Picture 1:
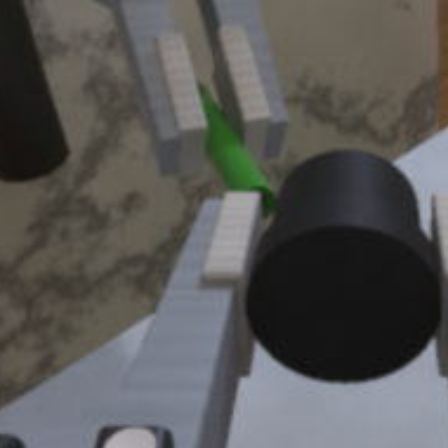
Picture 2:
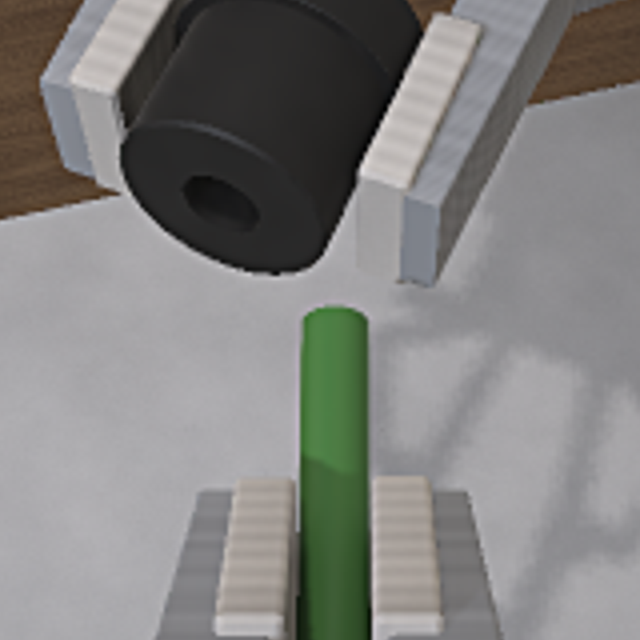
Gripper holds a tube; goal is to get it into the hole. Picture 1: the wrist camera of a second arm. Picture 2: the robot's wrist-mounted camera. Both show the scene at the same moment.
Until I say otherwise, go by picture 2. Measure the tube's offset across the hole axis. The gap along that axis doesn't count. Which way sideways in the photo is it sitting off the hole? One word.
right

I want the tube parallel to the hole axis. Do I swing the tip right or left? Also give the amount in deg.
21 degrees right

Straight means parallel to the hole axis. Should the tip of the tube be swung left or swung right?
It should be swung right.

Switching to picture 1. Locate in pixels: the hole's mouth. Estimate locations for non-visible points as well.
[347, 212]

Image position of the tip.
[257, 204]

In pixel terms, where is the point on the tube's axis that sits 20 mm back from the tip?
[227, 153]

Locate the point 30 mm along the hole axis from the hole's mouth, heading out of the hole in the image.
[349, 129]

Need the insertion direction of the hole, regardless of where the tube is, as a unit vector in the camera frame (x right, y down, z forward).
[0.00, 0.48, -0.88]

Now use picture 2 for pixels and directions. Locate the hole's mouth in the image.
[221, 205]

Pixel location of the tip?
[335, 324]

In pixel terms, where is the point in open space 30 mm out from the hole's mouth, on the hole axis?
[81, 466]

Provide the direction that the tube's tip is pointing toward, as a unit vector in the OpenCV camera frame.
[-0.01, -0.91, 0.42]

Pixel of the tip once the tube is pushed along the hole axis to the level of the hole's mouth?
[362, 266]

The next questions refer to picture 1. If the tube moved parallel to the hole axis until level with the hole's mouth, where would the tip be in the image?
[252, 226]

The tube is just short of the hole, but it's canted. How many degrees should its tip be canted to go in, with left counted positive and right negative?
+21°
